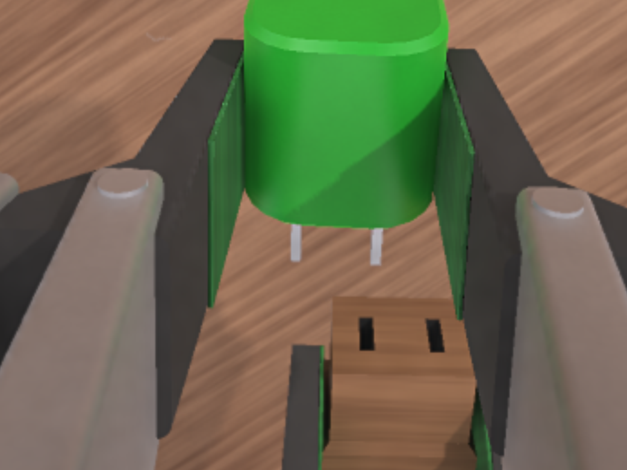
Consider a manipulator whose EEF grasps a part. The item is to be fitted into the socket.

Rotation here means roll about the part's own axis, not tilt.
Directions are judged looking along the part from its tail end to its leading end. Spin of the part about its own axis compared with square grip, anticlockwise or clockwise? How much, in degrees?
0°
